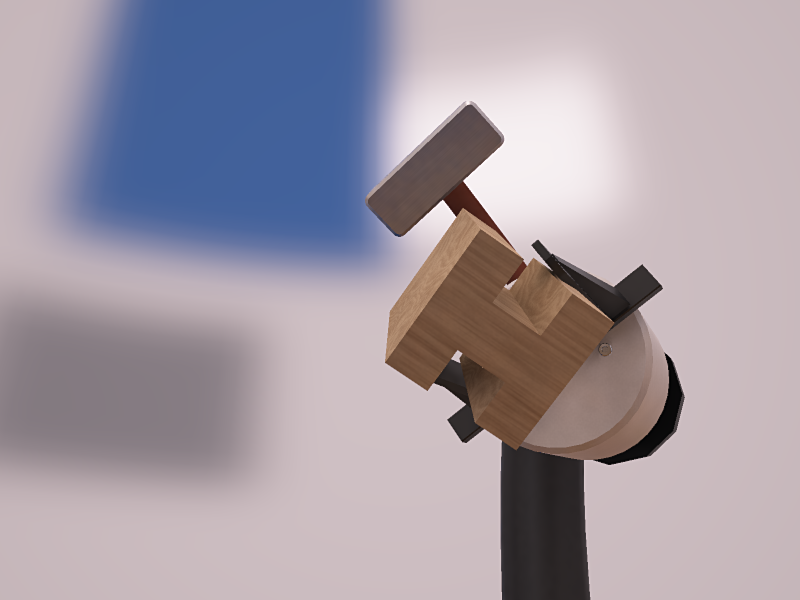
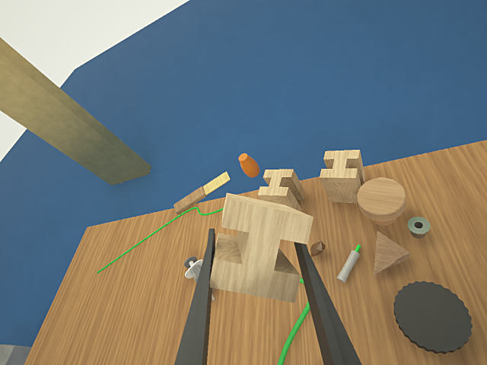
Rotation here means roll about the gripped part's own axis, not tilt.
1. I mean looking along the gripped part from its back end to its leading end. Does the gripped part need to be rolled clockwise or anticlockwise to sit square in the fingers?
anticlockwise
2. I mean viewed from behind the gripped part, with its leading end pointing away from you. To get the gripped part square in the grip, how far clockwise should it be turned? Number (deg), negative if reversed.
-14
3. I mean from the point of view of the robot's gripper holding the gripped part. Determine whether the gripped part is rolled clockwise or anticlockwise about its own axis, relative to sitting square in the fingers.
clockwise
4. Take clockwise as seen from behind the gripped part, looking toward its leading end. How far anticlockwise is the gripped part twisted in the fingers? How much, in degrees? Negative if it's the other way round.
-14
